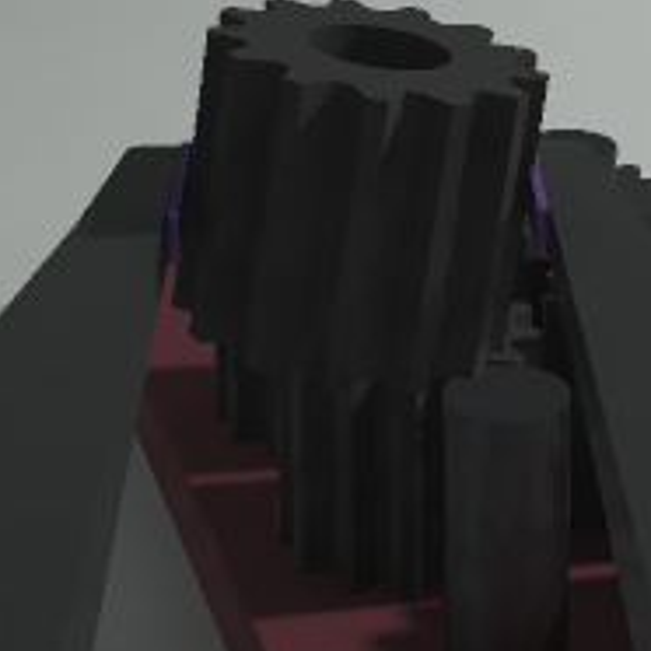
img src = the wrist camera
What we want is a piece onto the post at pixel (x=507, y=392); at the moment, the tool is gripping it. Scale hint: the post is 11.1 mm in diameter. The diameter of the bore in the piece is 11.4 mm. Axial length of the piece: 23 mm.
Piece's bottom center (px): [338, 317]
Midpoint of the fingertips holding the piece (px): [357, 161]
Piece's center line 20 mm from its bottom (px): [374, 80]
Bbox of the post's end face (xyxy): [443, 365, 570, 422]
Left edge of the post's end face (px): [443, 392]
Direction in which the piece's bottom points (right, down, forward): [-0.14, 0.97, 0.21]
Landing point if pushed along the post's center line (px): [340, 470]
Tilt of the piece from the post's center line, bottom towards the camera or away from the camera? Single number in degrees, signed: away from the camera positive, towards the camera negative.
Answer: -1
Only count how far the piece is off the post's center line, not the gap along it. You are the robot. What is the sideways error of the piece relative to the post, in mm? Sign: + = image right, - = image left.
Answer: -14 mm
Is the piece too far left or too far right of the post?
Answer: left
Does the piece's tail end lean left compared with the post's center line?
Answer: No
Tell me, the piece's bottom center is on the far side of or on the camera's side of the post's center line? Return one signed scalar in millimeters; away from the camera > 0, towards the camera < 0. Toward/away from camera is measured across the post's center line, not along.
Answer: -14
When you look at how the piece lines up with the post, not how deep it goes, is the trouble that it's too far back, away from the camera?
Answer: No
